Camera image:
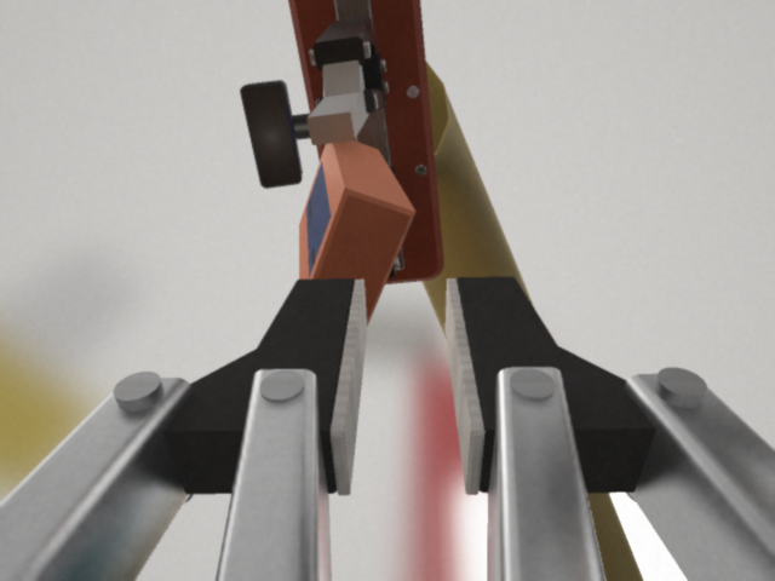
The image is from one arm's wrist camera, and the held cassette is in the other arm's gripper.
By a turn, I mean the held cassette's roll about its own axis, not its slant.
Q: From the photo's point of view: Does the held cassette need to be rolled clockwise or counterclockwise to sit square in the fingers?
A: Counterclockwise
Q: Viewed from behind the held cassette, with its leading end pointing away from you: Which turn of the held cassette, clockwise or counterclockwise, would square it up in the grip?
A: Clockwise
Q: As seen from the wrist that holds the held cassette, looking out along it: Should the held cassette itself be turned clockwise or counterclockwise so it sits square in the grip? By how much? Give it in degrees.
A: 28.7 degrees clockwise
